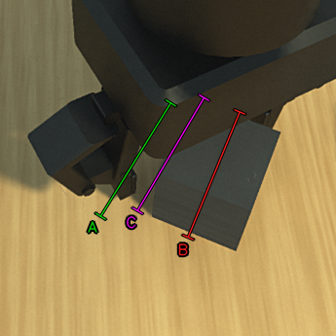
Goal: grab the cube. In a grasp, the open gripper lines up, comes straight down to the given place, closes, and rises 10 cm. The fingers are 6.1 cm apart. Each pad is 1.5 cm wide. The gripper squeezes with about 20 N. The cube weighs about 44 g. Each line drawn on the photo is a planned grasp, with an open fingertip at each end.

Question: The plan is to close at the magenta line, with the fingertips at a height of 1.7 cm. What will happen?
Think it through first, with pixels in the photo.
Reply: Open fingertips: [137, 210] and [204, 97]
Way in: clear.
The fingers overlap it by 1.9 cm from their tips.
Width at the pads: 3.5 cm
Once gripped, the pads press on it head-on.
Weight: about 44 g
Center of mass: [214, 175], 1.7 cm horizontally from the middle of where it's gripped
The pads can hold that.
Answer: It's held firmly, and lifts cleanly.
